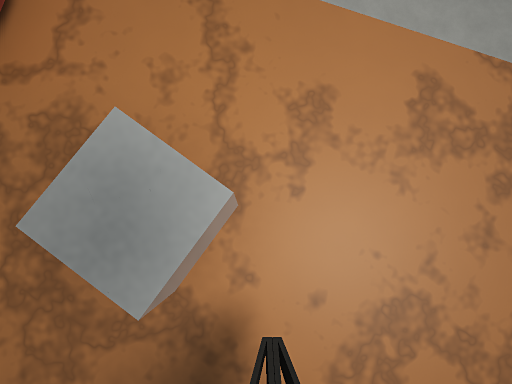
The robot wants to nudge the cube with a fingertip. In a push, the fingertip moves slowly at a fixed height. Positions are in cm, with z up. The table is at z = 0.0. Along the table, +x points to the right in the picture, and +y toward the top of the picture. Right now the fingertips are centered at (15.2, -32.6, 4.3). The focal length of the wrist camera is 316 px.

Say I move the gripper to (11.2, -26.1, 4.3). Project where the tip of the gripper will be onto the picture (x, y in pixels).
(172, 178)

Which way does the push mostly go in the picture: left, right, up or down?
up

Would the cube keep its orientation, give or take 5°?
No
